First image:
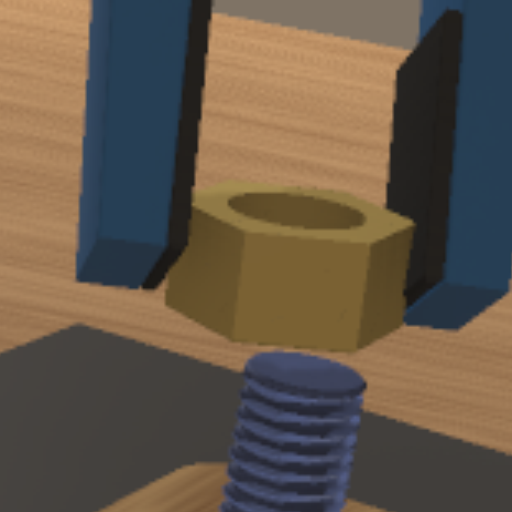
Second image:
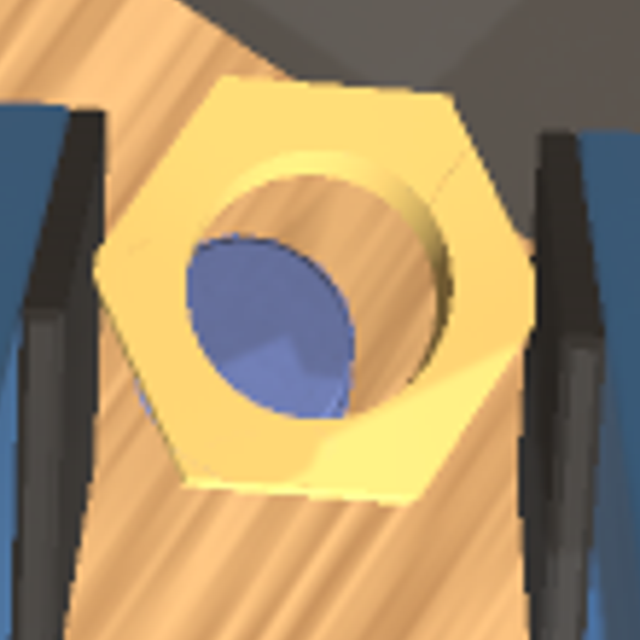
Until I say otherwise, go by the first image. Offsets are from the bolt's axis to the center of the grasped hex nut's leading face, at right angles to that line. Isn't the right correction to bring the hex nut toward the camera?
No

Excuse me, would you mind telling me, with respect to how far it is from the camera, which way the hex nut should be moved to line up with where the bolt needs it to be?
Farther from the camera

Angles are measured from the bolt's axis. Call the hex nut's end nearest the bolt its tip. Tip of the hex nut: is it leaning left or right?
Right.

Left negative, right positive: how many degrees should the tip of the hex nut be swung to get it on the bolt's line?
-2°

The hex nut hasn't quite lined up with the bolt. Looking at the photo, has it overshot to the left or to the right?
It has overshot to the left.
